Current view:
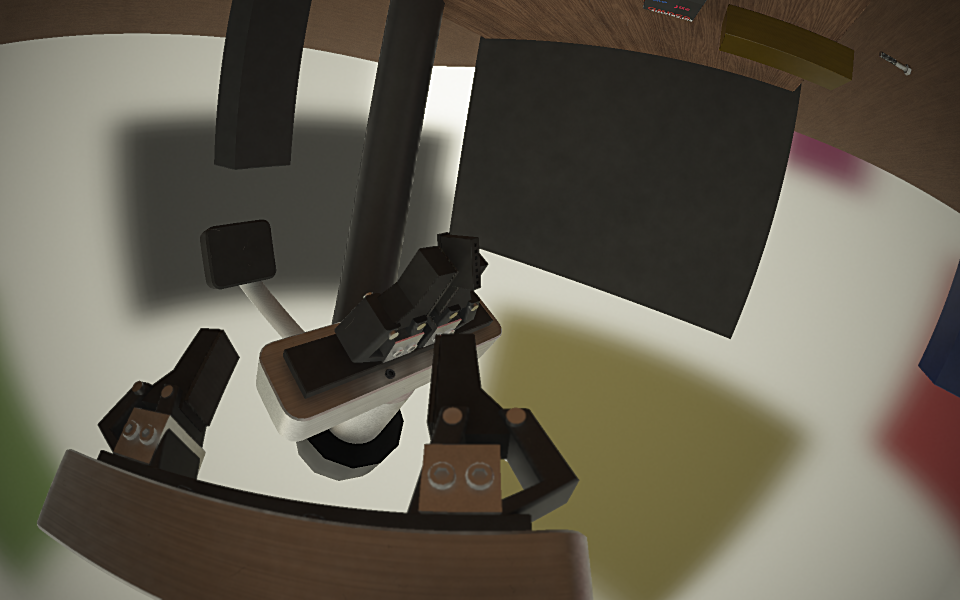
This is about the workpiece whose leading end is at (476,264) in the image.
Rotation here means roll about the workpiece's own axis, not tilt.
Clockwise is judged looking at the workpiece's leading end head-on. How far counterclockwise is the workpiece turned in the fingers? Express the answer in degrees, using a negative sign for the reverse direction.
4.0
